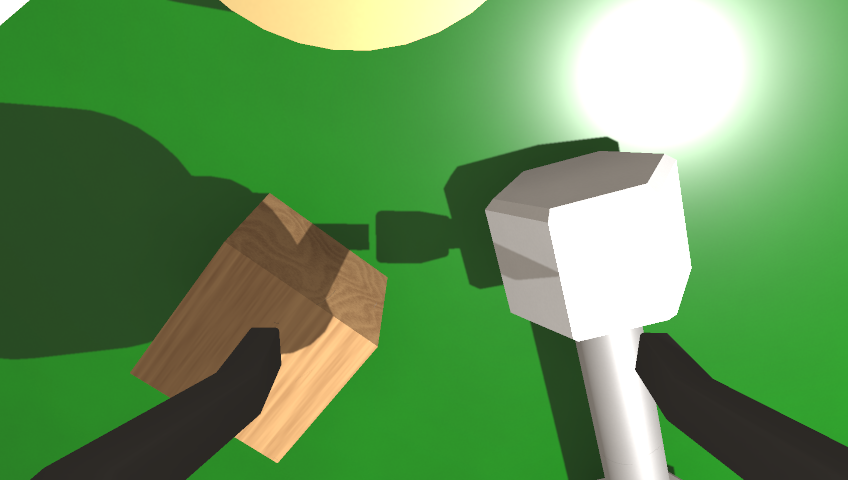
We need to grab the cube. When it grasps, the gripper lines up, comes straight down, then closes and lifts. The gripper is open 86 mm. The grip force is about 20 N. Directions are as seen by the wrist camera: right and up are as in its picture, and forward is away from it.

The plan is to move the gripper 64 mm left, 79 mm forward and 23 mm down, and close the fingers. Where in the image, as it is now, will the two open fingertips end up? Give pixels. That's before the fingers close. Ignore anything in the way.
(157, 372) and (390, 375)

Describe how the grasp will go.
It slips out as the fingers close.

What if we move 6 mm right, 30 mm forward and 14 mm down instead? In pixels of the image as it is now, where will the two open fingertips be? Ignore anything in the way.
(325, 377) and (621, 381)
